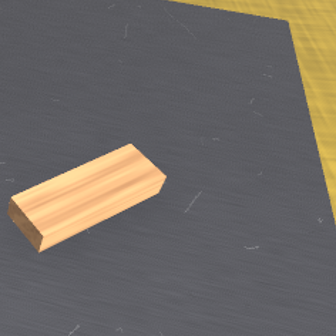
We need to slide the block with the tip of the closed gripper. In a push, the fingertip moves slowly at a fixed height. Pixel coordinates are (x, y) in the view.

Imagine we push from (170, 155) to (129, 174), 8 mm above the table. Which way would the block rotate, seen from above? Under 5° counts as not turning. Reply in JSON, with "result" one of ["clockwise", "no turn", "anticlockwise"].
{"result": "no turn"}
